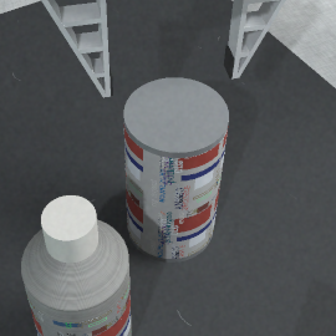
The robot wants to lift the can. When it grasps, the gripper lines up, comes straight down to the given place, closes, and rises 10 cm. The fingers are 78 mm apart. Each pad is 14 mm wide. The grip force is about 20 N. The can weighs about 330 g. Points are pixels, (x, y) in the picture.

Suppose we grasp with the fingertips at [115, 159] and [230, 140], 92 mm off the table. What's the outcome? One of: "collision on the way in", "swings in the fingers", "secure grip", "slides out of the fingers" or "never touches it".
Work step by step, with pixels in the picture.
Way in: clear.
The fingers overlap it by 30 mm from their tips.
Width at the pads: 66 mm
Once gripped, the pads press on it head-on.
Weight: about 330 g
Center of mass: [173, 174], 5 mm horizontally from the middle of where it's gripped
The pads can hold that.
Answer: secure grip
